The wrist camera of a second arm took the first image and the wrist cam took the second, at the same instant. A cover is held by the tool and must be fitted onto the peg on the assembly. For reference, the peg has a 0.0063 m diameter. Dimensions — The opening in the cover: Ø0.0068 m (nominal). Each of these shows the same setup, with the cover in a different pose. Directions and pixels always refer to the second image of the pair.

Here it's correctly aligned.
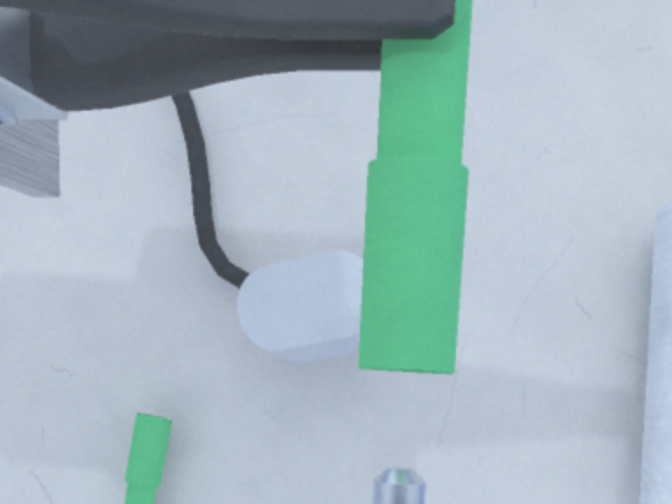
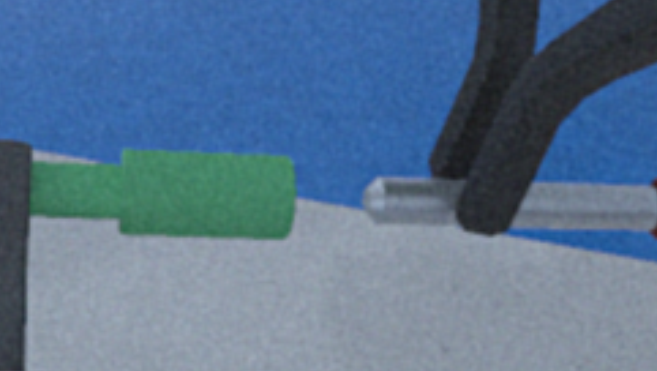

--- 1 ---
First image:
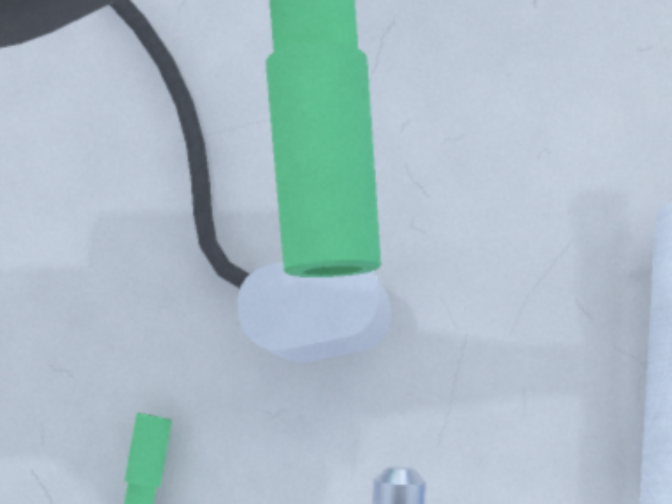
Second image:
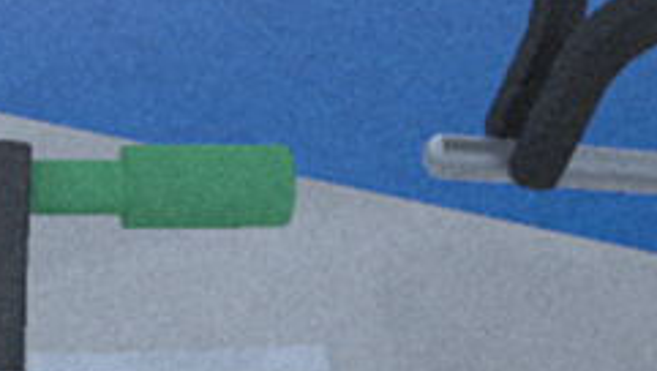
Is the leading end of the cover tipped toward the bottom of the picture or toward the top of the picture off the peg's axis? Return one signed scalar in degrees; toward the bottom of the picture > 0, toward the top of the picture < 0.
-4

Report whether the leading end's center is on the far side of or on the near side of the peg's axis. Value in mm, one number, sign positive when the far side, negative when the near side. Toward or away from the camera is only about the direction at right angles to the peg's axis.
-7.1

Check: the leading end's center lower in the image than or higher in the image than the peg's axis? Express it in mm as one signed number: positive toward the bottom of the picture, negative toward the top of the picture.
5.7

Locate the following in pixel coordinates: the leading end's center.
[284, 186]
